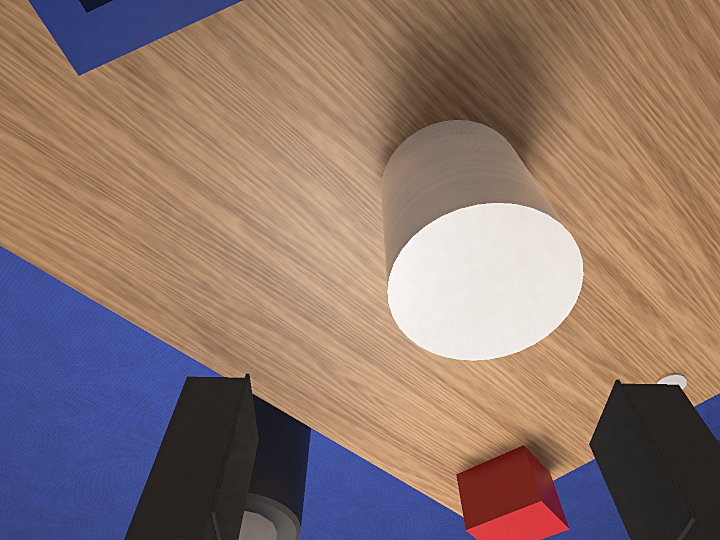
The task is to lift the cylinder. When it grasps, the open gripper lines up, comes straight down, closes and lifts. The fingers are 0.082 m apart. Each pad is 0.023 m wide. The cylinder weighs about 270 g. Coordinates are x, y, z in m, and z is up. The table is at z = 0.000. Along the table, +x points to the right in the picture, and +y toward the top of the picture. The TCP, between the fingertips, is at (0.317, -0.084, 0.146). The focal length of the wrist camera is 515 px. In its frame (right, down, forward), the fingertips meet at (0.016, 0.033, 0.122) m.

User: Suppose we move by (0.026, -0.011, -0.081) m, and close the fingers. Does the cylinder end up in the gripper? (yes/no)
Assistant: yes
